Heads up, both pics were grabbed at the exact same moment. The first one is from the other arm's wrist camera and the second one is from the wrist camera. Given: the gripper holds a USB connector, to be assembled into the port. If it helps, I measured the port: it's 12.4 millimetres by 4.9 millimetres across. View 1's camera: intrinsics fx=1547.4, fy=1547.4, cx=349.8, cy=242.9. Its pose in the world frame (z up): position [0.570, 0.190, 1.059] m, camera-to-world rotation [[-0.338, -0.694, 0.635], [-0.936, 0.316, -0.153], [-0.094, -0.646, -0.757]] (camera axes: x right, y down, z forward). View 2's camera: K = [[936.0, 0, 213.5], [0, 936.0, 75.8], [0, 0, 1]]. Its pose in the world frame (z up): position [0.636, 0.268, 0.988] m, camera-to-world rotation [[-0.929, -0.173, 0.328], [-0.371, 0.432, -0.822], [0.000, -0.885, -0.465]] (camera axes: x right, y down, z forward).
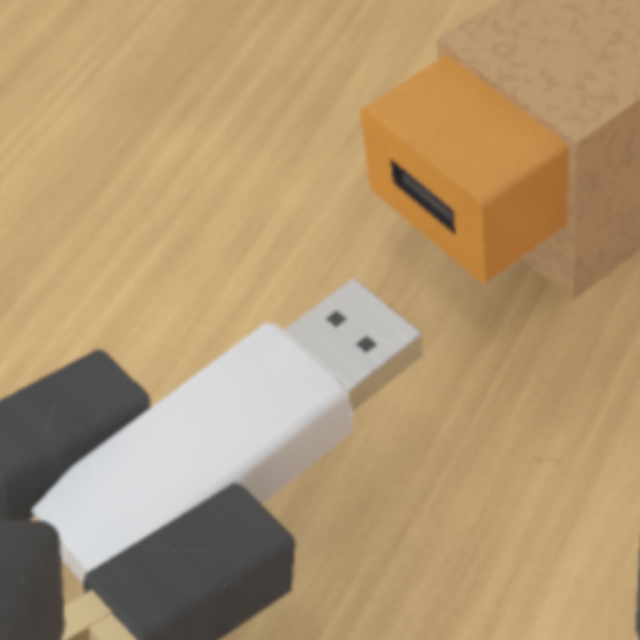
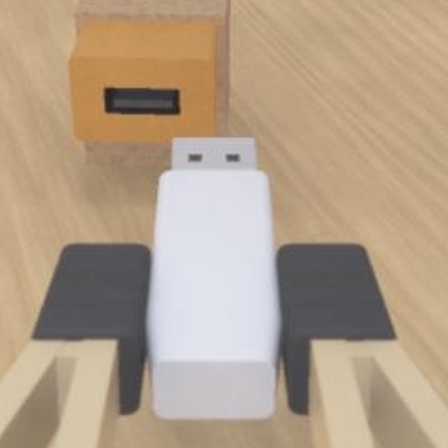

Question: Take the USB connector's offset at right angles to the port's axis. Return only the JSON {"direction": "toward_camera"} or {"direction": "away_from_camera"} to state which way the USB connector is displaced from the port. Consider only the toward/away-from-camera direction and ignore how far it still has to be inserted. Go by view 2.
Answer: {"direction": "toward_camera"}
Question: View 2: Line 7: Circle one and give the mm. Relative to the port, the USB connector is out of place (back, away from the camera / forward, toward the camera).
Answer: Forward, toward the camera, 3.0 mm
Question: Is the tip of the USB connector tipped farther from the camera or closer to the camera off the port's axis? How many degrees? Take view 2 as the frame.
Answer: Farther, 1°
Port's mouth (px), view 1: [422, 196]
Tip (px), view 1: [388, 315]
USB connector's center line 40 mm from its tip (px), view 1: [117, 525]
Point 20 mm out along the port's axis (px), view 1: [298, 280]
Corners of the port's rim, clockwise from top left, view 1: [389, 157], [454, 210], [455, 235], [392, 183]
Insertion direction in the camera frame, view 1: [0.78, -0.52, 0.35]
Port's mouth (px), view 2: [142, 101]
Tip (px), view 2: [214, 149]
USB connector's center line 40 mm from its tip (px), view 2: [214, 347]
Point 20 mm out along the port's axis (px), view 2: [125, 169]
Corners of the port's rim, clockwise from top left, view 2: [103, 87], [180, 89], [180, 115], [104, 113]
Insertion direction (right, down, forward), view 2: [0.05, -0.46, 0.88]
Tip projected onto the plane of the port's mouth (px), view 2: [218, 97]
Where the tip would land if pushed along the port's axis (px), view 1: [488, 245]
